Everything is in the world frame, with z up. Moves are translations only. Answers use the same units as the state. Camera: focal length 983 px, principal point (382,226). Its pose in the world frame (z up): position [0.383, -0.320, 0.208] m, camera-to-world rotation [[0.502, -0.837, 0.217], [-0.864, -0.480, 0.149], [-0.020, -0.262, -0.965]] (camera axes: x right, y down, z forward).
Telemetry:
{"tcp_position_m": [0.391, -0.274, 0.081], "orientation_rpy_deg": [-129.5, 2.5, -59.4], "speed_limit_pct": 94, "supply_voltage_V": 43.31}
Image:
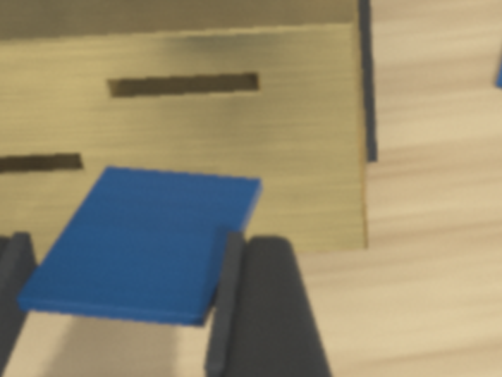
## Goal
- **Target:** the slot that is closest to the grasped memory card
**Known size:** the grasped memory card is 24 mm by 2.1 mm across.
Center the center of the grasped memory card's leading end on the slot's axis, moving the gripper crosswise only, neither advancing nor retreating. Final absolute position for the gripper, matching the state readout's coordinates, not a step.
[0.391, -0.270, 0.083]
